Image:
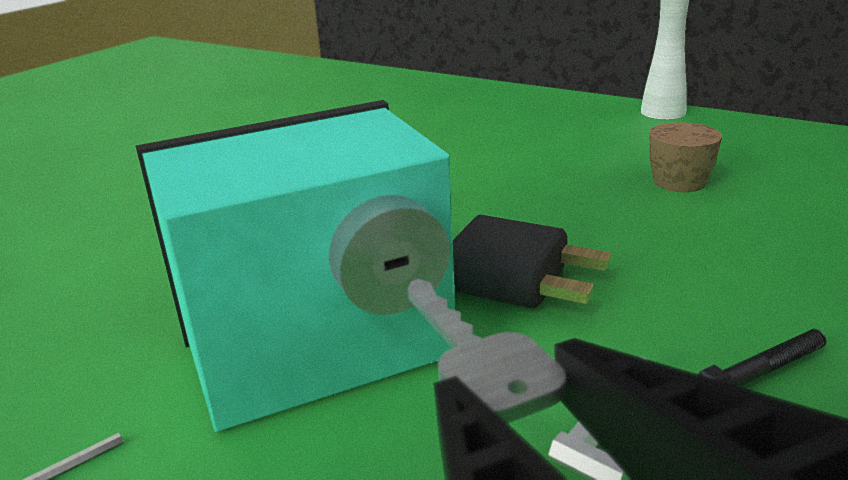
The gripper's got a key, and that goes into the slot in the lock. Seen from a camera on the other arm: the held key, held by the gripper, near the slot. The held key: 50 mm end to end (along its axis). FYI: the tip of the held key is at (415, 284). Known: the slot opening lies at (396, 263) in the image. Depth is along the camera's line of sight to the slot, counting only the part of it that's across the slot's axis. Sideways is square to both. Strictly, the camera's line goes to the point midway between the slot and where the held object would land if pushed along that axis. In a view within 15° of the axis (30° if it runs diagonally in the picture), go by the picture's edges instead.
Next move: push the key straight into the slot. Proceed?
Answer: No. Move the key 0.0014 m further from the camera. Then guide it straight in.
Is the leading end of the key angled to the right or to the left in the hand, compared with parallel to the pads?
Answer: left
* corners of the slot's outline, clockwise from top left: (383, 261), (408, 255), (409, 264), (384, 271)
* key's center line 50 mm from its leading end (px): (528, 405)
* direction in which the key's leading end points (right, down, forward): [-0.43, -0.40, 0.81]
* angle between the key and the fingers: 5°
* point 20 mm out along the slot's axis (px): (429, 300)
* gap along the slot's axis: 0.0138 m
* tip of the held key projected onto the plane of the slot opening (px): (393, 259)
